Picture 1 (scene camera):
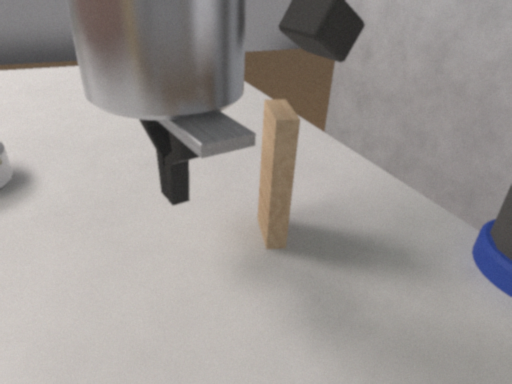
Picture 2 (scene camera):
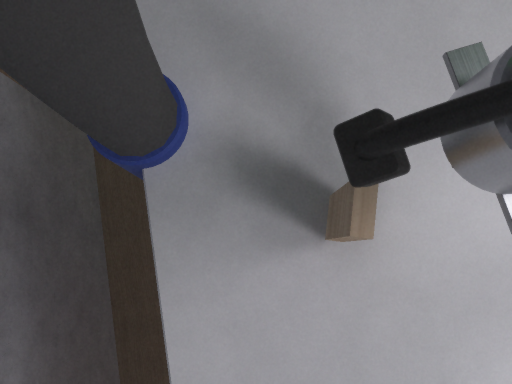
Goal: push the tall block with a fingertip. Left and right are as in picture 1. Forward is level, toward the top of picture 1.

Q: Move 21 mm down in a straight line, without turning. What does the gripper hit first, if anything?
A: Nothing
